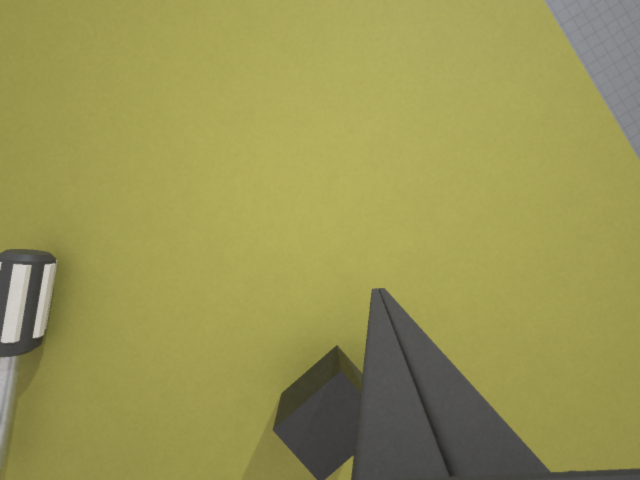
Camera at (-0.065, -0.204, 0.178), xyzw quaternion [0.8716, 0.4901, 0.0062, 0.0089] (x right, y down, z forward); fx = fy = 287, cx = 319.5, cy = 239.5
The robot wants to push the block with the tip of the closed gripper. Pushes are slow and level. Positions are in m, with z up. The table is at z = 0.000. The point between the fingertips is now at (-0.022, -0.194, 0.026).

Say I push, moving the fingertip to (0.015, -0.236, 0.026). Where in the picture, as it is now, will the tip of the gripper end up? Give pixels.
(346, 391)

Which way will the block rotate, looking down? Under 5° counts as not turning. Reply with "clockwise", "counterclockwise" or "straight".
straight
